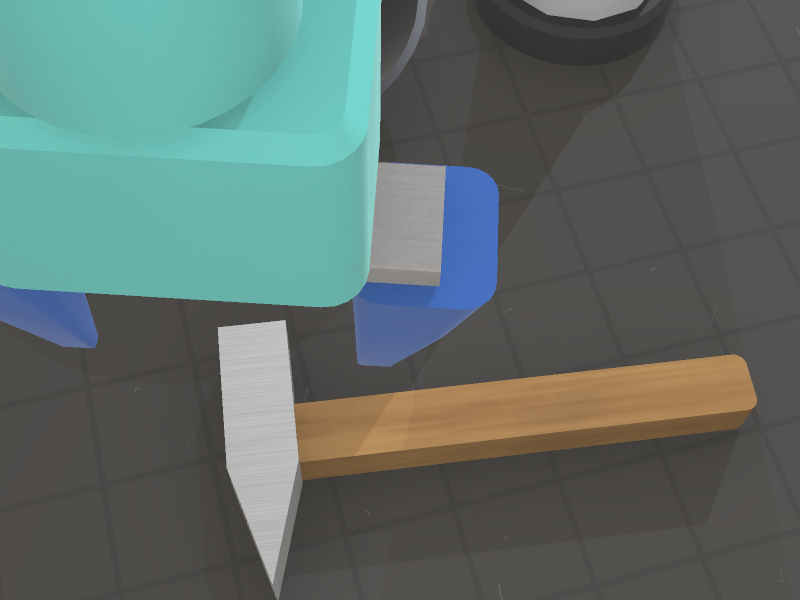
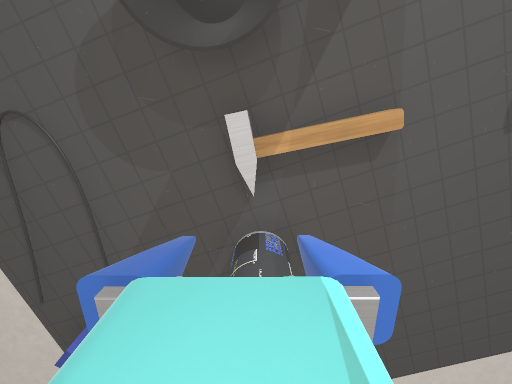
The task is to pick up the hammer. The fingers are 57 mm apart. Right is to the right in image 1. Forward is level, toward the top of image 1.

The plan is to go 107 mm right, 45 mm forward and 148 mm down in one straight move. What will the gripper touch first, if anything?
The hammer
